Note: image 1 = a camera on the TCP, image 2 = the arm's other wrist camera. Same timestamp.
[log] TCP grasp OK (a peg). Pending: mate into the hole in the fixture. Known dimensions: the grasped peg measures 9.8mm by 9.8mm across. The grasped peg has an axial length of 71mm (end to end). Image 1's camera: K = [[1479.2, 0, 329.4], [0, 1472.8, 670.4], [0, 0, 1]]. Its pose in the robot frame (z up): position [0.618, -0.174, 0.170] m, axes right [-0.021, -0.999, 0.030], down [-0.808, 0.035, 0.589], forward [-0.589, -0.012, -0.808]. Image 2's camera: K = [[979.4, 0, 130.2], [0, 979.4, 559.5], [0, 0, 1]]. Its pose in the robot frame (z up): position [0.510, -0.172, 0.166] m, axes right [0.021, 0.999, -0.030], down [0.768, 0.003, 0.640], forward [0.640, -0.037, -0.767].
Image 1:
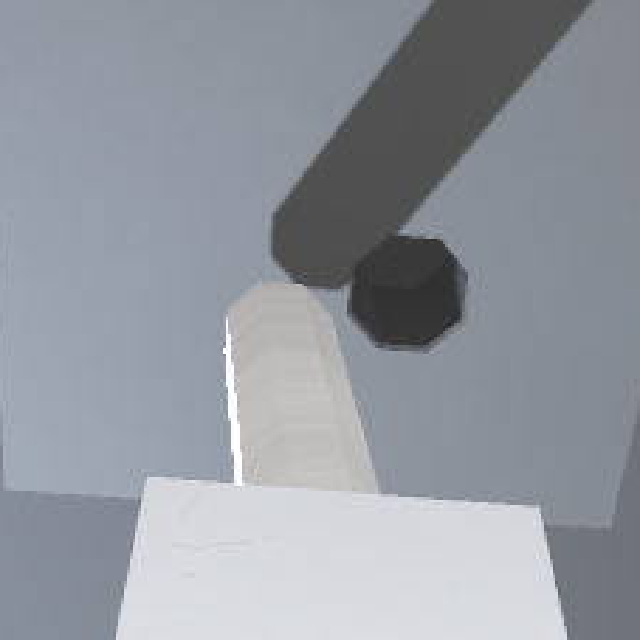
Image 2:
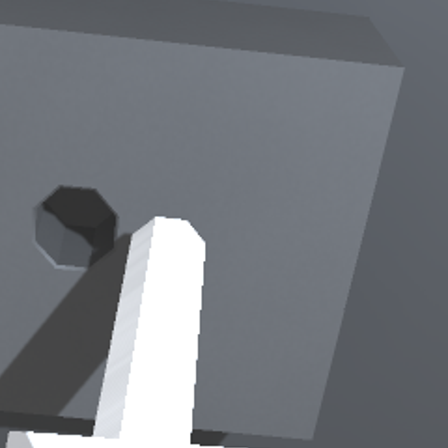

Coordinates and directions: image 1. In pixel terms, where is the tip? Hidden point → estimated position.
(277, 331)
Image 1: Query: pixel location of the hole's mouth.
(409, 294)
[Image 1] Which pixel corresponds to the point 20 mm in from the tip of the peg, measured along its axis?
(291, 412)
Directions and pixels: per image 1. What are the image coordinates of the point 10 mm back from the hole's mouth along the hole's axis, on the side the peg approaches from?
(417, 334)
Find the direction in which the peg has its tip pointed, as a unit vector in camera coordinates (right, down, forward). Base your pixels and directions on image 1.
[-0.09, -0.53, 0.84]
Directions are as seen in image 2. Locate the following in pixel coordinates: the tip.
(167, 251)
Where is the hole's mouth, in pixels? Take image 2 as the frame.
(75, 229)
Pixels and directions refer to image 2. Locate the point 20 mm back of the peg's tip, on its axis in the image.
(157, 327)
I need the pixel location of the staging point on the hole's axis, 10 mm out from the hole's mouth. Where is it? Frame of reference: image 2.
(69, 258)
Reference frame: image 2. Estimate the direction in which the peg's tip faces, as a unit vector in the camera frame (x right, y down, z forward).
[0.09, -0.69, 0.72]
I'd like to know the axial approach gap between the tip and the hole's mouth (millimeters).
8.0 mm
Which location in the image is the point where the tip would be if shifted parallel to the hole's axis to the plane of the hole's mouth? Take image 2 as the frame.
(167, 228)
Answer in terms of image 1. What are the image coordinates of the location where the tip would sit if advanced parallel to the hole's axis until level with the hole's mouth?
(277, 298)
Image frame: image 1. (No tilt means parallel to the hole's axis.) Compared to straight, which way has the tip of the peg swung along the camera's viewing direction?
Away from the camera
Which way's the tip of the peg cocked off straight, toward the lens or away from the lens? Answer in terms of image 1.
Away
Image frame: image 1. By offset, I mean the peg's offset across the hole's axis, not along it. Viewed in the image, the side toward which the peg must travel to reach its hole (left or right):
Right
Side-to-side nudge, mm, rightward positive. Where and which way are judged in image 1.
13.0 mm
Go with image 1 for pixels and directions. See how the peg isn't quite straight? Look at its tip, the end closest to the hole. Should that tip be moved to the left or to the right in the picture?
Right
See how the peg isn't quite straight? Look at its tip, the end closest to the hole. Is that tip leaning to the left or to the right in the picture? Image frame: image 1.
Left
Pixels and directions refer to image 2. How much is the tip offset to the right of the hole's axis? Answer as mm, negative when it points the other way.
13.0
